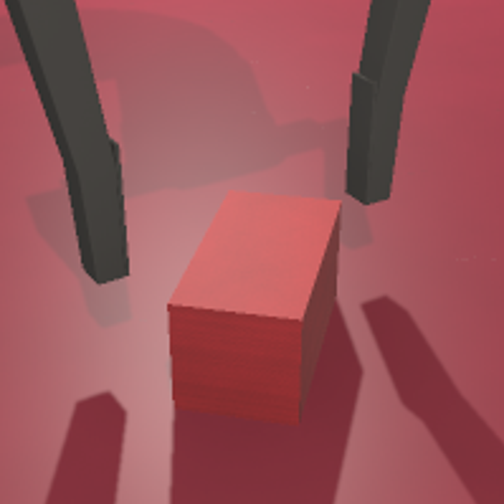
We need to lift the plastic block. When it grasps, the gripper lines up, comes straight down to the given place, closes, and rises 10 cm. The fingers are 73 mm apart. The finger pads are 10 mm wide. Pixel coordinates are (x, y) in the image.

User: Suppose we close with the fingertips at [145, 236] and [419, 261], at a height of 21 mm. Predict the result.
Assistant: It's held firmly, and lifts cleanly.
